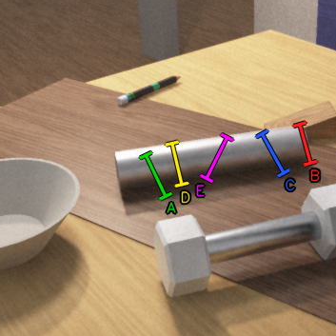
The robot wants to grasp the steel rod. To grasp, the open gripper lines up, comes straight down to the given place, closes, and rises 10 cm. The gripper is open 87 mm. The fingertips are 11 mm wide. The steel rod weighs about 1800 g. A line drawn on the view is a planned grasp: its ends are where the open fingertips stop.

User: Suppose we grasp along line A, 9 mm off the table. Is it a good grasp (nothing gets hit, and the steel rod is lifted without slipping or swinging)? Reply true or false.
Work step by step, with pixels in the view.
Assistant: Open fingertips: (145, 155) and (165, 196)
Way in: clear.
The fingers overlap it by 30 mm from their tips.
Width at the pads: 39 mm
Once gripped, the pads press on it head-on.
Weight: about 1800 g
Center of mass: (212, 156), 61 mm horizontally from the middle of where it's gripped
That's more twist than the pads can resist.
Answer: false
